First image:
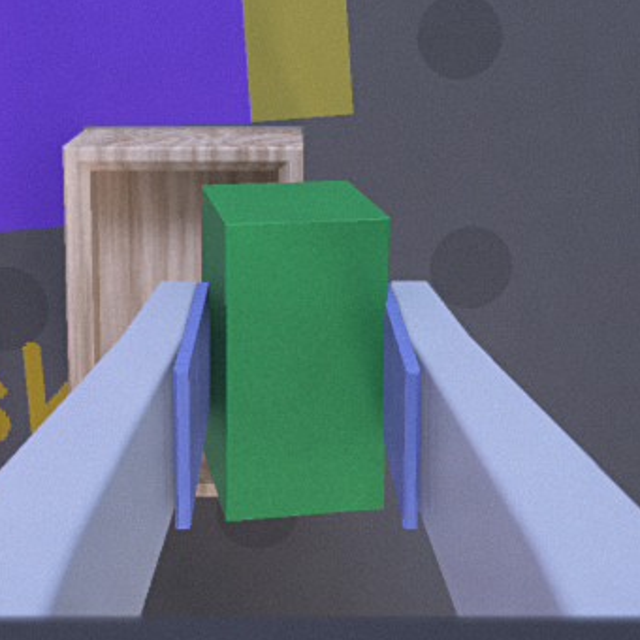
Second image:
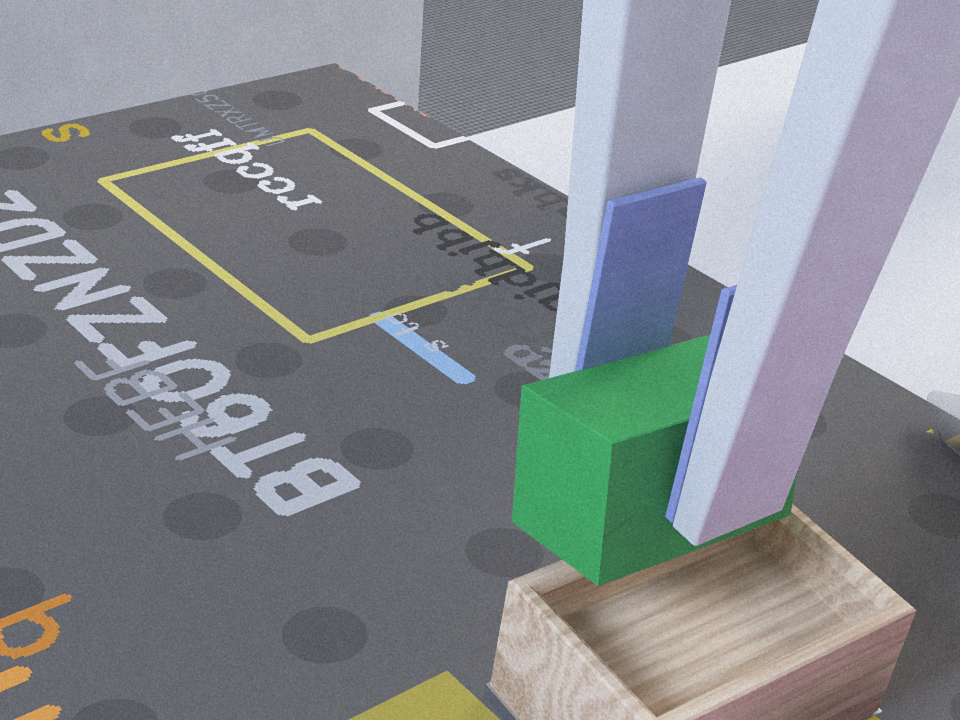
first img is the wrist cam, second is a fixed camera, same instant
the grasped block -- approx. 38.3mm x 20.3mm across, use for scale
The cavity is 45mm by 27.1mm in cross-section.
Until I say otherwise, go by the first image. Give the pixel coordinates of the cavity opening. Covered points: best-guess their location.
(184, 325)
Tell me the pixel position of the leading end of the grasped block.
(273, 315)
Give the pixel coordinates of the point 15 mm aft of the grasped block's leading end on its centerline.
(294, 350)
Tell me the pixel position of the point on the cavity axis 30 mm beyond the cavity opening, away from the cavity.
(167, 389)
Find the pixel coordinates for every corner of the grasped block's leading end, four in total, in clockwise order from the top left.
(200, 185), (346, 180), (342, 439), (202, 448)
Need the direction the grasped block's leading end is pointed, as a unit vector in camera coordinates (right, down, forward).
[-0.19, -0.19, 0.96]
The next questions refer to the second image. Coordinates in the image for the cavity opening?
(715, 594)
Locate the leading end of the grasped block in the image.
(652, 519)
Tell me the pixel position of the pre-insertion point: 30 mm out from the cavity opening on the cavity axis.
(759, 437)
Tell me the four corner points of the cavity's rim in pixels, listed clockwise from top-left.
(542, 586), (763, 496), (883, 601), (658, 709)
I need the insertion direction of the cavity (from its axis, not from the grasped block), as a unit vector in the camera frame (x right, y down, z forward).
[-0.12, 0.81, 0.58]
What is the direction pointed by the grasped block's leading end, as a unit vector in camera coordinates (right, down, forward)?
[-0.05, 0.90, 0.42]
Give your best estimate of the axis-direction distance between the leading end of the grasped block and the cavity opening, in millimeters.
5.7
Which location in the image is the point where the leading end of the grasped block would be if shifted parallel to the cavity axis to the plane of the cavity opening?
(646, 547)
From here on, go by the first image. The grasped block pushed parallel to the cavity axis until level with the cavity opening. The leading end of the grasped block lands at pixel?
(274, 305)
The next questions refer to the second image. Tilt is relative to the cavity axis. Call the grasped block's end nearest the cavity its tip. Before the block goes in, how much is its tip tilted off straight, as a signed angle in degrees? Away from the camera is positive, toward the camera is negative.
-9°
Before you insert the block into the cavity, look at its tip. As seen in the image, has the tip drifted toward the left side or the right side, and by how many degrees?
The right side, 6 degrees
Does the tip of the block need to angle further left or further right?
Further left
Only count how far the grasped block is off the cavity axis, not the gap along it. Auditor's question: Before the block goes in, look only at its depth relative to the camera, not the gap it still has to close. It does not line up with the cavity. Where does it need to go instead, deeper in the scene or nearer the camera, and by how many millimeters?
Nearer the camera, 6.0 mm
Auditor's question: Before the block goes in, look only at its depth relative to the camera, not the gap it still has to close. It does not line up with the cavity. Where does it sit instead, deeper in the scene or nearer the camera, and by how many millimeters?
Deeper in the scene, 6.0 mm
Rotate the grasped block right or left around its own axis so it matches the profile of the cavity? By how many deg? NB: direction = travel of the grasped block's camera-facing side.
0°
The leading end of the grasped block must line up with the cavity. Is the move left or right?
Right
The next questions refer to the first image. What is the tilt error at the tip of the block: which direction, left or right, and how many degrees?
Left, 11°
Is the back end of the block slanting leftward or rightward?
It slants rightward.
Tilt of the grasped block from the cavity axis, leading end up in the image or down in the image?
Up
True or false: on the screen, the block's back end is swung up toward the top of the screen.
False
